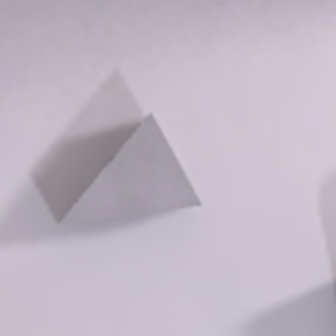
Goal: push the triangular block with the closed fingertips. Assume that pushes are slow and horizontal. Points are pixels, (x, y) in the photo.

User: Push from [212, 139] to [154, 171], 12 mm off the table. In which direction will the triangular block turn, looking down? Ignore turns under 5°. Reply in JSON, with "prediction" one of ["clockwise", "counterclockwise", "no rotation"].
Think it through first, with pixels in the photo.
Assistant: In the photo, it goes mostly left.
The center of mass is at [135, 181].
The push's line passes through the center of mass.
Pushing left, through the center of mass, slides it with almost no turn.
Answer: {"prediction": "no rotation"}
